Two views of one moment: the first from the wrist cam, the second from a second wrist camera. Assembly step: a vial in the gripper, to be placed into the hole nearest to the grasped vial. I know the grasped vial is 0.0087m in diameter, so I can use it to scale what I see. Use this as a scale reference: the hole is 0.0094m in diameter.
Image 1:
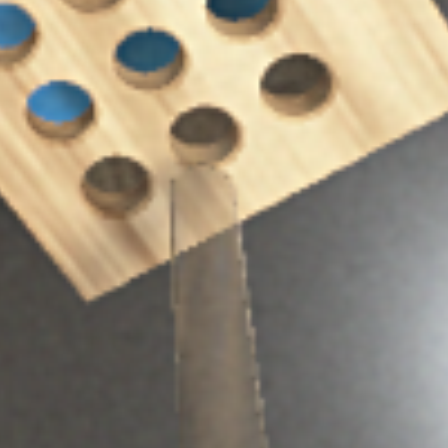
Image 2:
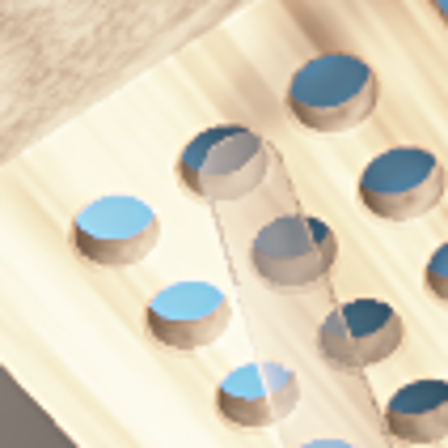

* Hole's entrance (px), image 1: (204, 138)
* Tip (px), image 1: (201, 189)
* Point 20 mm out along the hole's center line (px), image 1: (223, 222)
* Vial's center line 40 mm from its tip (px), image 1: (218, 391)
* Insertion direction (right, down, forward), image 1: [0.05, -0.43, 0.90]
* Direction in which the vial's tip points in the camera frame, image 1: [0.12, -0.42, 0.90]
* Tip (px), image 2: (240, 167)
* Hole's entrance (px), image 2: (224, 167)
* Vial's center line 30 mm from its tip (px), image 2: (305, 354)
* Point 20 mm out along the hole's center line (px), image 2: (247, 280)
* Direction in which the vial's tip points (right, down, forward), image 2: [-0.12, -0.44, 0.89]
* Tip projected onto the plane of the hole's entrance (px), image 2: (233, 133)
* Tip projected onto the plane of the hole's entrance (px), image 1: (196, 164)
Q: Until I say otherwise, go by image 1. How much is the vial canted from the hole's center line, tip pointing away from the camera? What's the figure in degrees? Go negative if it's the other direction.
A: 1.3
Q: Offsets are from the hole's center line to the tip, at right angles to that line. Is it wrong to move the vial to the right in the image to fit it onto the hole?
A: No
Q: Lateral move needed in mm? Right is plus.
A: 1.8 mm
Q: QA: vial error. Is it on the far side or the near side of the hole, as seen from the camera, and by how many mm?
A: Far side, 3.7 mm
